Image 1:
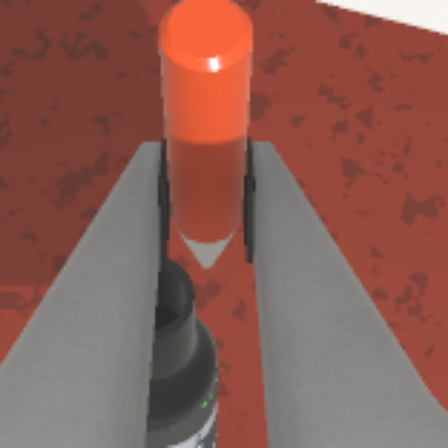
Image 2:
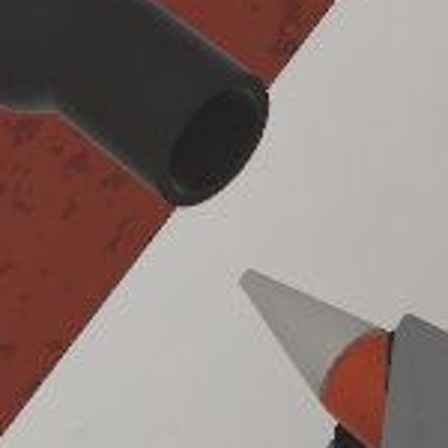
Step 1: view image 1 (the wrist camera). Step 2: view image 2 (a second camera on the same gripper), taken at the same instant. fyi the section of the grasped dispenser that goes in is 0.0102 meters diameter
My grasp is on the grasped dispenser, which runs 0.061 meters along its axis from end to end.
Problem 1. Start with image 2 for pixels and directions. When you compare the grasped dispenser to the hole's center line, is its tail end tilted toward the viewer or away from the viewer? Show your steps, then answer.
Tip at [246, 277]
20 mm back along its center line: [376, 386]
If it were straight, that would be at [381, 386]
The difference has a component of 3.0 px toward the viewer
At about 3.49 px/mm, that's 3.0 / 3.49 = 0.9 mm
Its tail end leans asin(0.9 / 20) = 3° that way, so its tip points away from the viewer
Answer: toward

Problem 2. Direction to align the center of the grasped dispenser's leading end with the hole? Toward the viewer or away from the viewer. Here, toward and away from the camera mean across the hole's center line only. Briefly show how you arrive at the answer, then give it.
Image 2: tip at [246, 277], hole at [214, 141]
Image 1: tip at [206, 262], hole at [147, 296]
Let g be the gap along the axis, d the offset away from image 2's camera, and s the offset downward in image 2
s ≈ 9.2 mm
In image 2 it looks 11.1 mm out along the axis: 0.85 g + 0.52 d - 0.02 s = 11.1
In image 1 it looks 4.3 mm out along the axis: 0.44 g + 0.79 d - 0.42 s = 4.3
Solving: g = 10.5 mm, d = 4.5 mm
Answer: toward
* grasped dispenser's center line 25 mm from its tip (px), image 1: [206, 186]
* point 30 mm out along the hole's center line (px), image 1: [137, 205]
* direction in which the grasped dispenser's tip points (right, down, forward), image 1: [0.02, 0.46, 0.89]
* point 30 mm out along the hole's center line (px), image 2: [421, 302]
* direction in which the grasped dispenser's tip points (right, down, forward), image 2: [-0.70, -0.61, 0.36]
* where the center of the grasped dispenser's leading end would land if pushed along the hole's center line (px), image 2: [180, 223]
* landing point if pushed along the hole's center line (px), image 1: [206, 291]
